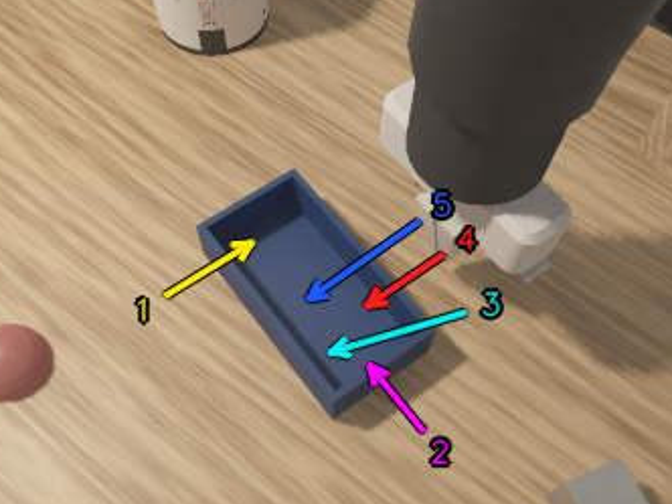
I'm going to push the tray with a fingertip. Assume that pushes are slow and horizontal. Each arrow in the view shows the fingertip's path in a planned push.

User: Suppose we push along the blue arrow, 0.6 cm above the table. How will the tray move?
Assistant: It slides along with almost no turn.
